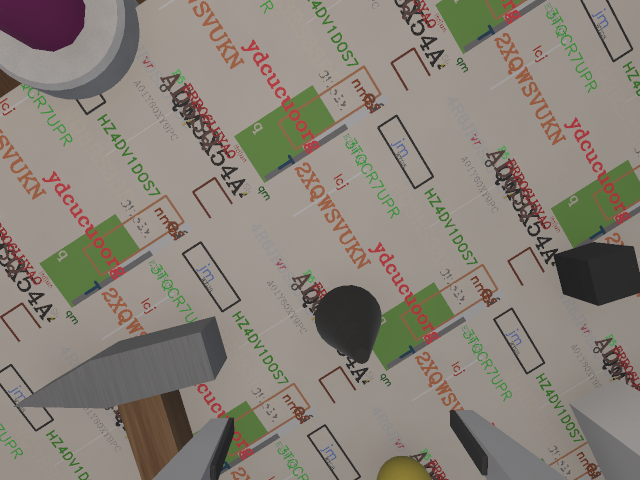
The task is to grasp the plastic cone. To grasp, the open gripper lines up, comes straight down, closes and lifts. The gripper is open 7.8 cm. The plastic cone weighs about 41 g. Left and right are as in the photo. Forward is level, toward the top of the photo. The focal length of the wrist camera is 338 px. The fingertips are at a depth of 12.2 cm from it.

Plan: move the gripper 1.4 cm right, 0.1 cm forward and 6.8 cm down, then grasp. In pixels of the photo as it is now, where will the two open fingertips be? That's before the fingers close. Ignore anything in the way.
[287, 346] and [425, 342]

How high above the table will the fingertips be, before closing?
5.0 cm

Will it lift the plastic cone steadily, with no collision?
Yes

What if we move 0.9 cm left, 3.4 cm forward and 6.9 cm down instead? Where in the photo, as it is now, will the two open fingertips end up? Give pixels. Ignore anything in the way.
[244, 288] and [384, 284]
